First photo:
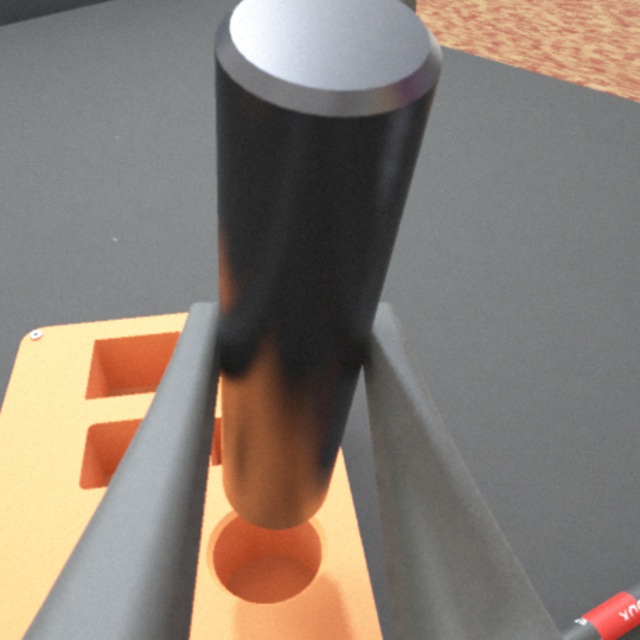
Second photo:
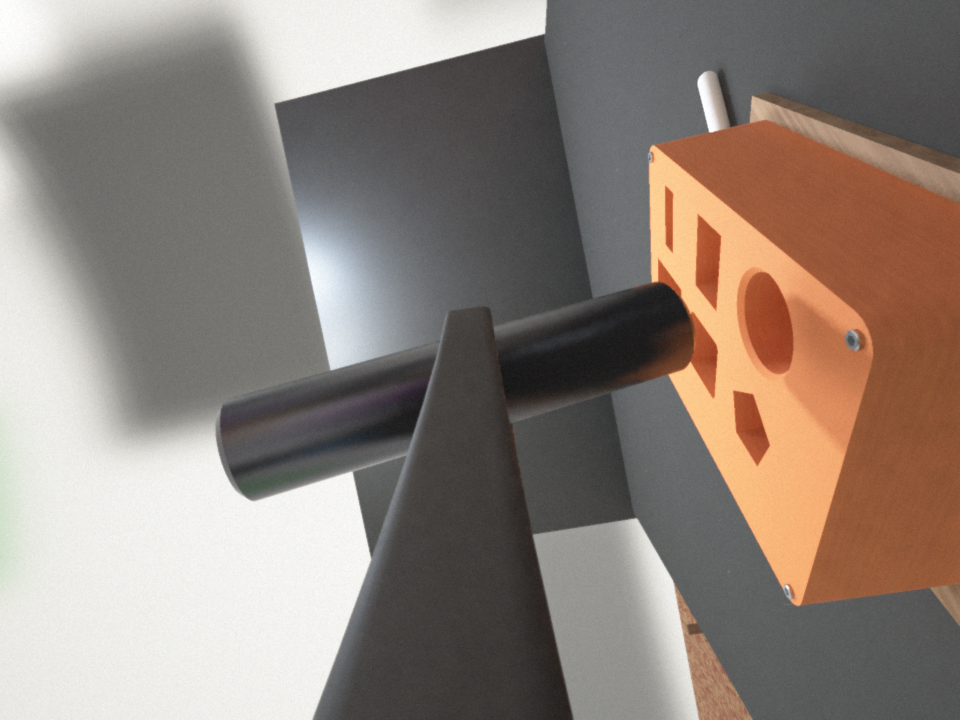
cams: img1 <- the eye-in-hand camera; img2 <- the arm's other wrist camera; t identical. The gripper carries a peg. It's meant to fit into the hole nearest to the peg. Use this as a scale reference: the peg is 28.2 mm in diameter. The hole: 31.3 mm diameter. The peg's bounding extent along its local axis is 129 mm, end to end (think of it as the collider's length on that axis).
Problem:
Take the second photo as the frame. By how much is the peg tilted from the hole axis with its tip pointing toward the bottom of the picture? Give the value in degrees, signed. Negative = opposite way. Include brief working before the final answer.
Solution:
Tip at (670, 325)
50 mm back along its center line: (516, 369)
If it were straight, that would be at (509, 356)
The difference has a component of 14.6 px toward the bottom of the picture
At about 3.31 px/mm, that's 14.6 / 3.31 = 4.4 mm
Its rear end leans asin(4.4 / 50) = 5° that way, so its tip points toward the top of the picture
Answer: -5

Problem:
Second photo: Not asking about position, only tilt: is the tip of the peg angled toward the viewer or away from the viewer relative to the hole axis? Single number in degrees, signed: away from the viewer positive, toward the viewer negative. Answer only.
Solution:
15
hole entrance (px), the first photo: (267, 548)
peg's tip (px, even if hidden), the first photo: (275, 480)
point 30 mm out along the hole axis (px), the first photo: (259, 481)
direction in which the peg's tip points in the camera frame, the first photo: [-0.07, 0.61, 0.79]
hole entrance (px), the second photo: (762, 324)
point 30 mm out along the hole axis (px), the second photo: (660, 343)
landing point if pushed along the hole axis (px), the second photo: (759, 308)
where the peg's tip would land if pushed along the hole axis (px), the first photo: (280, 538)

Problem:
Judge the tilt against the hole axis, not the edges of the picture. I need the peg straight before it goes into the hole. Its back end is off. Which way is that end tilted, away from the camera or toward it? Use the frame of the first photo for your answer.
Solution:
Toward the camera.

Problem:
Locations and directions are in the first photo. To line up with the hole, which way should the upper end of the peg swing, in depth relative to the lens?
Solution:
Away from the lens
